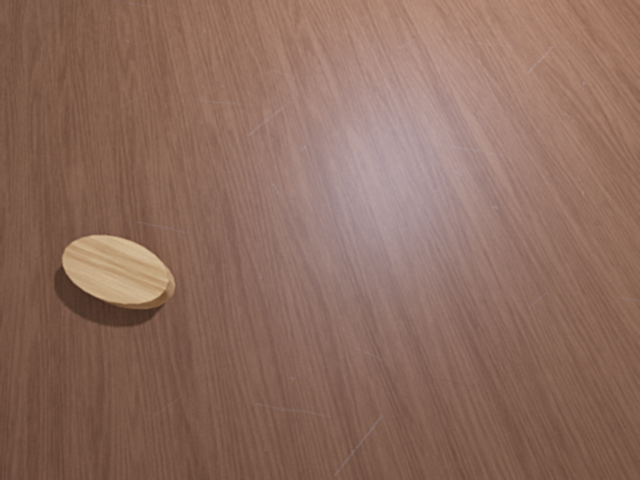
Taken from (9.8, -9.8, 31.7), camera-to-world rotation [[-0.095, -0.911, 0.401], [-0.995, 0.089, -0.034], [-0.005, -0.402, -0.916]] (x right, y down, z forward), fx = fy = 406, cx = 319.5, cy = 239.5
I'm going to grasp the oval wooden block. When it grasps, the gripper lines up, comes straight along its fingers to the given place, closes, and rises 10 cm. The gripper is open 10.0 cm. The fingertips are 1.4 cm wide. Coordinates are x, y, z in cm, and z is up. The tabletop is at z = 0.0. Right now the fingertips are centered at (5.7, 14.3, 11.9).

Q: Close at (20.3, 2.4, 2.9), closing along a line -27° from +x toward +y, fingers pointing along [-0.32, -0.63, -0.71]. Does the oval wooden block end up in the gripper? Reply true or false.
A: false
